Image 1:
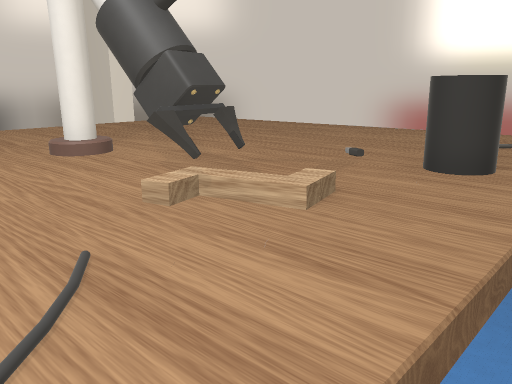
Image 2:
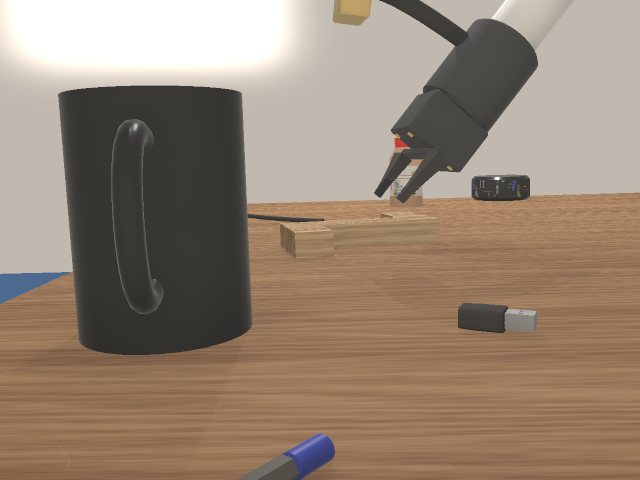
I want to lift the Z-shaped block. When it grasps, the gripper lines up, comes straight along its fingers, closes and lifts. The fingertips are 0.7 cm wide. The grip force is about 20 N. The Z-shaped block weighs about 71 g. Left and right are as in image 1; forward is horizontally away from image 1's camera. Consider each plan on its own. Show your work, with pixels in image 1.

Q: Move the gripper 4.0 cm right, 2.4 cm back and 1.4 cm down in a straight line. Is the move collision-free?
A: Path of the gripper's tip: (221, 151) to (267, 171)
Height above the table: 3.8 cm to 2.4 cm
Nothing is in the way.
Answer: Yes

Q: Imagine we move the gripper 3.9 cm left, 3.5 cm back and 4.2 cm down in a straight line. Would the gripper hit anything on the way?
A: Path of the gripper's tip: (221, 151) to (173, 207)
Height above the table: 3.8 cm to -0.4 cm
After 3.0 cm, a finger hits the Z-shaped block at (221, 169).
Answer: Yes

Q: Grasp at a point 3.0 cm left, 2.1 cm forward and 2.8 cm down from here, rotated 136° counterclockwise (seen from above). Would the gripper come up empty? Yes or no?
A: Open fingertips: (159, 179) and (225, 175)
Their height above the table: 1.0 cm
Way in: clear.
The fingers overlap it by 1.5 cm from their tips.
They meet a corner or a slope.
That's too steep for friction to hold.
Answer: Yes
